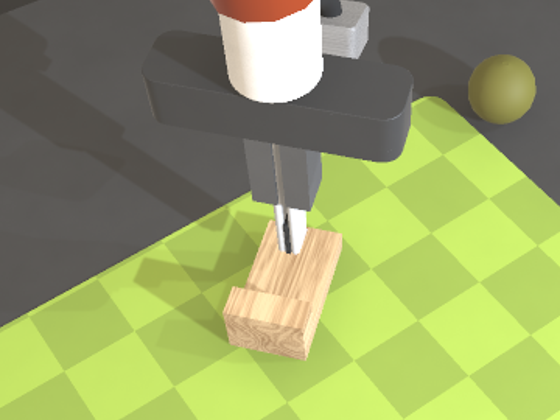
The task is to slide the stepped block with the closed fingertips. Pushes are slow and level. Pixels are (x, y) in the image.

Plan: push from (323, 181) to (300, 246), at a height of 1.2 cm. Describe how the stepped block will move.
It slides along with almost no turn.
